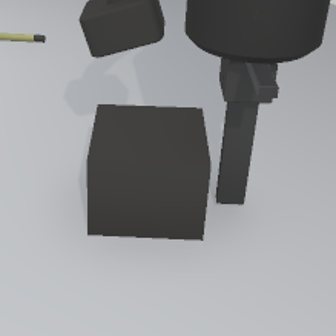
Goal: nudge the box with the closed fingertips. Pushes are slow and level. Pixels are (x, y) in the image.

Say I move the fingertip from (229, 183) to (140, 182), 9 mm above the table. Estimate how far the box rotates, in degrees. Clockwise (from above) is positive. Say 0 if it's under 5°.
-17
